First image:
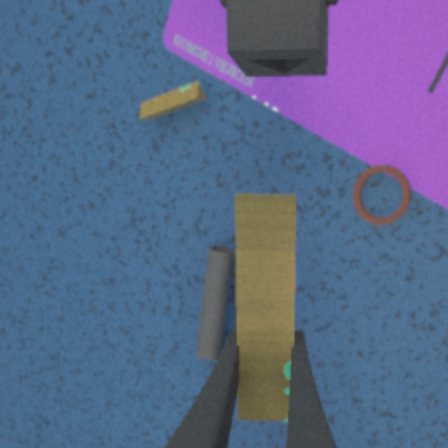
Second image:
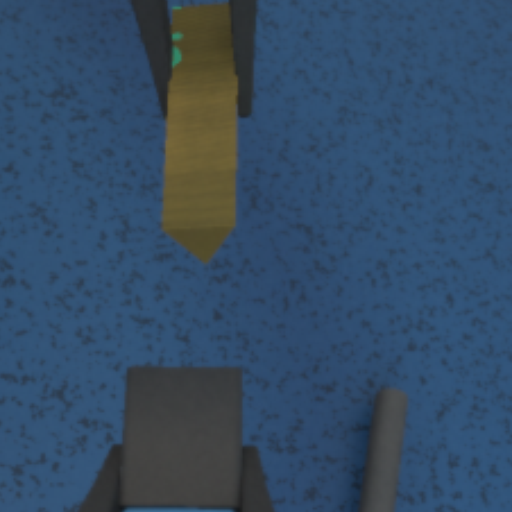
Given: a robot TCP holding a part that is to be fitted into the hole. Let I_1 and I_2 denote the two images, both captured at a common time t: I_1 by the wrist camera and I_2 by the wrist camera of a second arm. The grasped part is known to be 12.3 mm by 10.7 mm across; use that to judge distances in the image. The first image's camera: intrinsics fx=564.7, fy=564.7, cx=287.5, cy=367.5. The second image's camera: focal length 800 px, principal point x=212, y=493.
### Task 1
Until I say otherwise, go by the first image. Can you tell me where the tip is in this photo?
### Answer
x=266, y=194
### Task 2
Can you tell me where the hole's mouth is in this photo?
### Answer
x=280, y=64
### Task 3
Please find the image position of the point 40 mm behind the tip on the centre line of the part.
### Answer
x=266, y=380
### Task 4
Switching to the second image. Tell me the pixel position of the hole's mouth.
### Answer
x=187, y=394
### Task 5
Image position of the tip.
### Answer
x=201, y=240
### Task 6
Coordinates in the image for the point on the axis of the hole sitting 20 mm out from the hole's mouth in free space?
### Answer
x=191, y=289
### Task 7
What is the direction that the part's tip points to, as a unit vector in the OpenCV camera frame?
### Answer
[-0.02, 0.95, -0.31]
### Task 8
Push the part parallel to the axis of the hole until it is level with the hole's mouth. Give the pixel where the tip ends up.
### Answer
x=196, y=379
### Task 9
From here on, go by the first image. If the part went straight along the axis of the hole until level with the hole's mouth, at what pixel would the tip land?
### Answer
x=267, y=56
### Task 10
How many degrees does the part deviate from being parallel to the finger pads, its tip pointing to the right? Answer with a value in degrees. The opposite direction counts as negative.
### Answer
0.0
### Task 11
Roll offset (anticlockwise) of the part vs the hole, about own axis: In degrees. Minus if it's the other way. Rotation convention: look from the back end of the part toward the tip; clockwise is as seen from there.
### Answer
-5.5
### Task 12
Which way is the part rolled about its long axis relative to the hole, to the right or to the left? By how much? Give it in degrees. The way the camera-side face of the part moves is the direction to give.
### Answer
Right, 5.5 degrees
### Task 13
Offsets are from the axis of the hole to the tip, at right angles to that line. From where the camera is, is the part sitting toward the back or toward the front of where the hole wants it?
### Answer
front
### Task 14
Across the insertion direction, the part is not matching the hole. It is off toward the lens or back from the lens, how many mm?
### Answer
Toward the lens, 5 mm.
